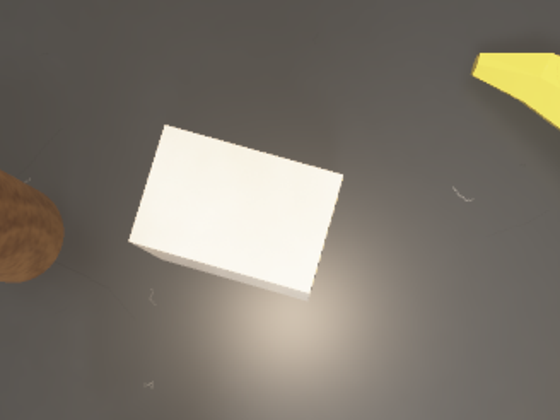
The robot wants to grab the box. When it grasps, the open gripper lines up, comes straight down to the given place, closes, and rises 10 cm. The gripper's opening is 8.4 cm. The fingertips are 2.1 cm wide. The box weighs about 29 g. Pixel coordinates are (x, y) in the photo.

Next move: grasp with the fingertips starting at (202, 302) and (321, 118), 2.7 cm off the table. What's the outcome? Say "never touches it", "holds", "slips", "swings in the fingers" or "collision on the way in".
holds
